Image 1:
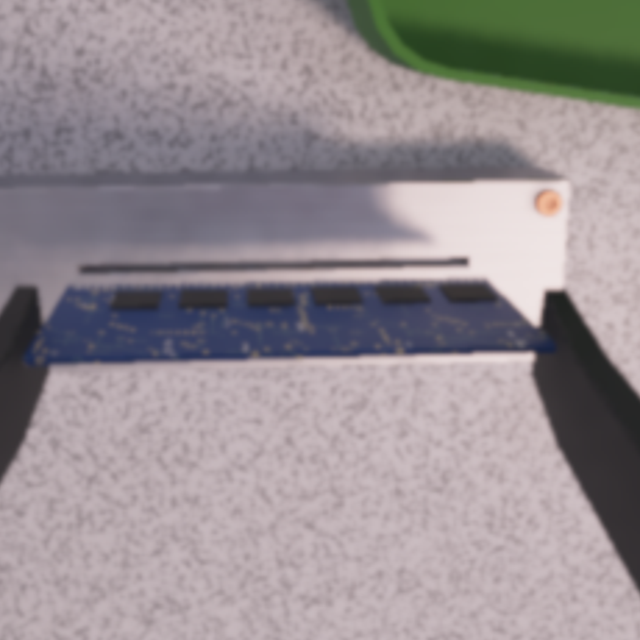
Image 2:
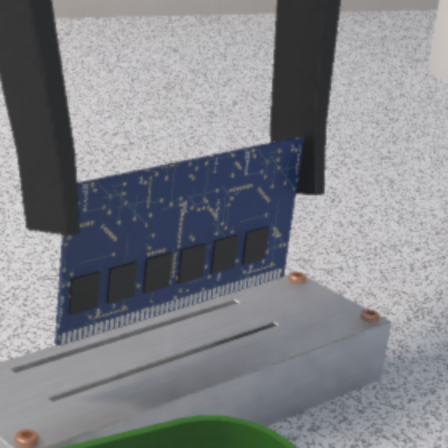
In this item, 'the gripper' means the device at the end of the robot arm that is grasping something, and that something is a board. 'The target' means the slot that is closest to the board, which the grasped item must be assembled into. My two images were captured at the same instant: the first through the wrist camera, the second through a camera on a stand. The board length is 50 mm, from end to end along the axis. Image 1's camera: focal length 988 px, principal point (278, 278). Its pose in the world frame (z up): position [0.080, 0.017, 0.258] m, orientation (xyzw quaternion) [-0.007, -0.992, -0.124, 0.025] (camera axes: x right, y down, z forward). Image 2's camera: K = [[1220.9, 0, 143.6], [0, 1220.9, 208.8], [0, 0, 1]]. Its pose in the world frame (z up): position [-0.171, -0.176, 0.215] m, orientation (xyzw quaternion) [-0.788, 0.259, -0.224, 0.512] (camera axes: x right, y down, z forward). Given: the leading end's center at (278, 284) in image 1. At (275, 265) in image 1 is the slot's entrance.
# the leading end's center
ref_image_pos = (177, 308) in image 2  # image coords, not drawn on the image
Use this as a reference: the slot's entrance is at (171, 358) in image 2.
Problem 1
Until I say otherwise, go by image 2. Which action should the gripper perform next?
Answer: It's lined up and straight, so push it straight in.
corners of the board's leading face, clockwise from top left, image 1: (78, 285), (475, 276), (475, 283), (78, 291)
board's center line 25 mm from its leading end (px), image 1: (285, 315)
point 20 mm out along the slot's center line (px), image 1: (280, 286)
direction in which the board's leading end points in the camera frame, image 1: [-0.05, -0.25, 0.97]
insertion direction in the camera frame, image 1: [-0.05, -0.25, 0.97]
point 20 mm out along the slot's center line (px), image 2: (177, 302)
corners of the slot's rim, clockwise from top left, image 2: (53, 395), (269, 323), (274, 325), (58, 399)
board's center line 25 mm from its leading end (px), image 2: (185, 236)
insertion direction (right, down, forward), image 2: [-0.09, 0.92, 0.38]
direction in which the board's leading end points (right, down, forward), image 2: [-0.09, 0.92, 0.38]
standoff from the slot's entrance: 18 mm
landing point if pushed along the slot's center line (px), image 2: (172, 358)
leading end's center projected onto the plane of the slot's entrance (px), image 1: (275, 265)
